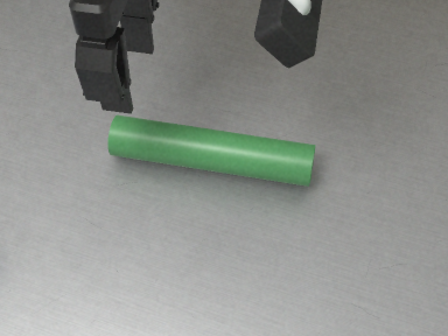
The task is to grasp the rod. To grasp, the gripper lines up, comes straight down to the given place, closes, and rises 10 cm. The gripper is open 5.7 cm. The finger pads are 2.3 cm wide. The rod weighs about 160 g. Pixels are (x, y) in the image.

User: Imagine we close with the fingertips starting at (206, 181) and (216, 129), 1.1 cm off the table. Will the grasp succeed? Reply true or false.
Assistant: true
